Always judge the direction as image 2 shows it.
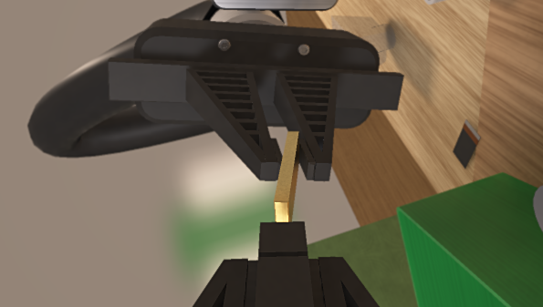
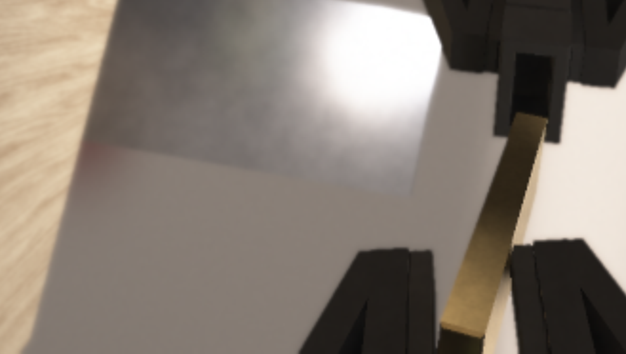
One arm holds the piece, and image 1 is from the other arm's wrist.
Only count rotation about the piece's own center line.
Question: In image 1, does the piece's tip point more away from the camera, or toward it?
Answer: toward

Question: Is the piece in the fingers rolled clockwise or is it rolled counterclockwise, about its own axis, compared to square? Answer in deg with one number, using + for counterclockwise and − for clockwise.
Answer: -9
